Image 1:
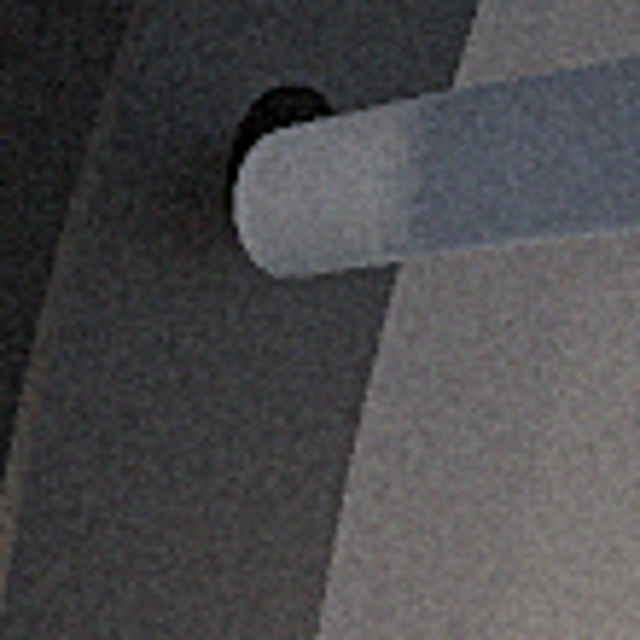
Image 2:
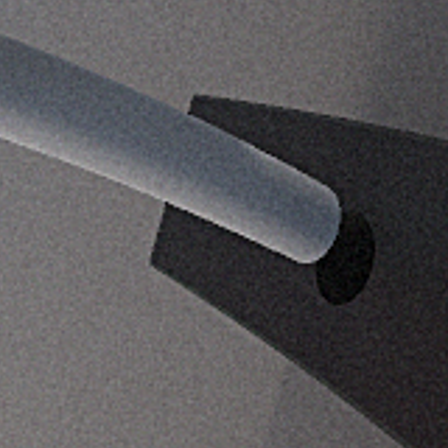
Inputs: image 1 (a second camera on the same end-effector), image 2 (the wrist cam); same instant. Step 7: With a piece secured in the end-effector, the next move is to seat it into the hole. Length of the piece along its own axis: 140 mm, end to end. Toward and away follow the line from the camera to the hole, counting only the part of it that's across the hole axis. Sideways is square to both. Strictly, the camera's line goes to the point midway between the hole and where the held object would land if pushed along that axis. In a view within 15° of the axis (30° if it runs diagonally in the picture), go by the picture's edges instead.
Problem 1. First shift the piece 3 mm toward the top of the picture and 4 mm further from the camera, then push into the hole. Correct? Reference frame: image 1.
Not yet. Swing the piece's tail end 6° toward the bottom of the picture and 3° further from the camera, pivoting on its leading end. Then make that move, and slide it straight in.

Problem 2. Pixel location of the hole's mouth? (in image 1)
(288, 167)

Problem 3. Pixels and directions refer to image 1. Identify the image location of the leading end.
(290, 202)

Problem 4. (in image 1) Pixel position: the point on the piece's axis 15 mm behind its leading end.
(430, 176)

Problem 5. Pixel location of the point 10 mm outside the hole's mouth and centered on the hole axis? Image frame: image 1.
(377, 164)

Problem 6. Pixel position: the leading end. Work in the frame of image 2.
(311, 223)

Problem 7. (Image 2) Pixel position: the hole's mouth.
(344, 258)

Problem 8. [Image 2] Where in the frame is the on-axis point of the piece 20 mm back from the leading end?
(206, 171)

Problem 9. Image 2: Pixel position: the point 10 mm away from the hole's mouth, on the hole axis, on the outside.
(291, 237)

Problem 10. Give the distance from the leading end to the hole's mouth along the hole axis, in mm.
5

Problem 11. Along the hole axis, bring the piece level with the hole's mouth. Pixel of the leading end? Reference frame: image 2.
(334, 232)

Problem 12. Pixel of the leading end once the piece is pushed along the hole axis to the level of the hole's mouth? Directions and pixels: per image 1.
(251, 203)

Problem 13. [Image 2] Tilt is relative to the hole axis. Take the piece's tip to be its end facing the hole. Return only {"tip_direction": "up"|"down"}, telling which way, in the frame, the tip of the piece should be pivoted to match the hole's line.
{"tip_direction": "up"}

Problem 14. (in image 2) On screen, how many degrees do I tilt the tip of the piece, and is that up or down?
4°, up

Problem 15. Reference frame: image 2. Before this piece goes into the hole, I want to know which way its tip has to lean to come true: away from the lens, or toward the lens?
Toward the lens

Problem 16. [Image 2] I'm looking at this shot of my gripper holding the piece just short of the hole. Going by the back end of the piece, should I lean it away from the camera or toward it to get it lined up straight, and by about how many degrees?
Away from the camera, 5°

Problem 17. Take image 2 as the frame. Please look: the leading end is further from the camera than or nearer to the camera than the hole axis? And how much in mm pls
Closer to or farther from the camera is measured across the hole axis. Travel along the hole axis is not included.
4 mm further

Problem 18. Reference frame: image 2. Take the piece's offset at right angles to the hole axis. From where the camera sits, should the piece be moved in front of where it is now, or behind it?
in front
